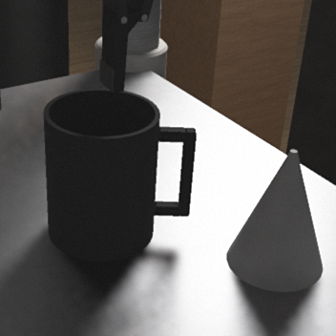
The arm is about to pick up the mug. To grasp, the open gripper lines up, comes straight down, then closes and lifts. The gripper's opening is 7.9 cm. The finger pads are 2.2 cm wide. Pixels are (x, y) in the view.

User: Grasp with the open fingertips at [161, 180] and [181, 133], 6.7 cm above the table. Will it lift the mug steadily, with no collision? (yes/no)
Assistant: yes
